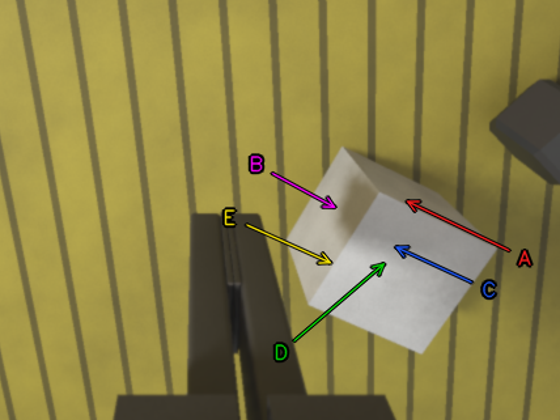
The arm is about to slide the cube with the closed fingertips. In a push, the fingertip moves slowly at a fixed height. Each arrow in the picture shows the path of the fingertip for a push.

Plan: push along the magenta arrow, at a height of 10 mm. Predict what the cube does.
It slides along with almost no turn.
